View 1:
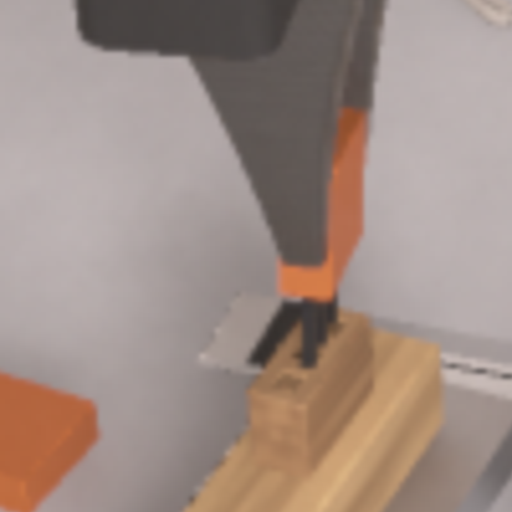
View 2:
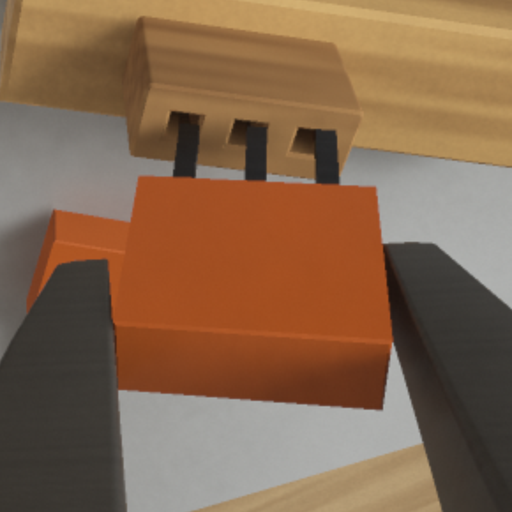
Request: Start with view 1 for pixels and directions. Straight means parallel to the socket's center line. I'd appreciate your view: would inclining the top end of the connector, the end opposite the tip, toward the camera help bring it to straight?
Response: Yes

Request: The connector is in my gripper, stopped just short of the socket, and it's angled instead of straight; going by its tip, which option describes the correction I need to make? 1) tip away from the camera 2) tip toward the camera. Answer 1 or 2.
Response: 1

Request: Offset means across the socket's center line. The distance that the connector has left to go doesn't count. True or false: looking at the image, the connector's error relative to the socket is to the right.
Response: True

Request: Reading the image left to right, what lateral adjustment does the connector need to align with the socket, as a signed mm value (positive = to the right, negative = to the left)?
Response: -2 mm

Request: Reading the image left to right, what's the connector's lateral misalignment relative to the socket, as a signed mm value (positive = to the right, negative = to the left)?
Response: +2 mm

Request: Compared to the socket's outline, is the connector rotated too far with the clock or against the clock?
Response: against

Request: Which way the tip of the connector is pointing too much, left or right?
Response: It points too much to the left.

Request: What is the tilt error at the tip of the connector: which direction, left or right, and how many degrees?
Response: Left, 5°

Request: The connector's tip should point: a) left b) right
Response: b

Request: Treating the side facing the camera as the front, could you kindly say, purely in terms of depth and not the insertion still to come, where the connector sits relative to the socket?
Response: In front of it

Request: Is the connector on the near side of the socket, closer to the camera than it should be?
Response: Yes
